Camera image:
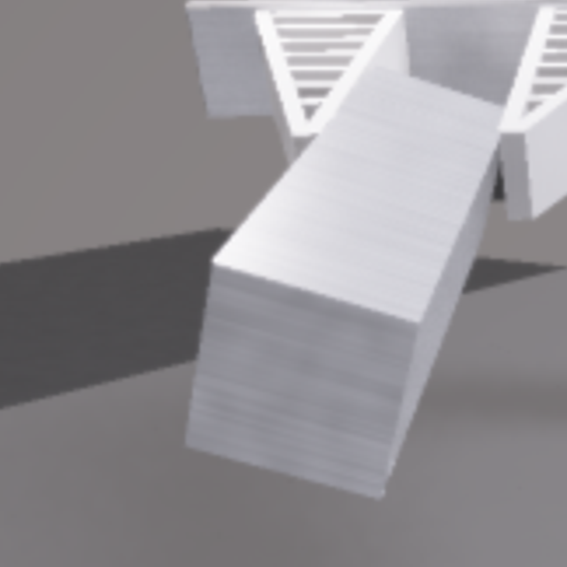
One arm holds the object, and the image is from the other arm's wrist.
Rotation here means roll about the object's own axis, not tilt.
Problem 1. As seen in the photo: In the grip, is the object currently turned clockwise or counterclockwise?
clockwise

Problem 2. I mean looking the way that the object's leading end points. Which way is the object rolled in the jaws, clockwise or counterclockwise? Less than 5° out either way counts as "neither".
counterclockwise

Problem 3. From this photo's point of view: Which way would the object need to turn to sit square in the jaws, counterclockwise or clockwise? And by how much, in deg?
19° counterclockwise
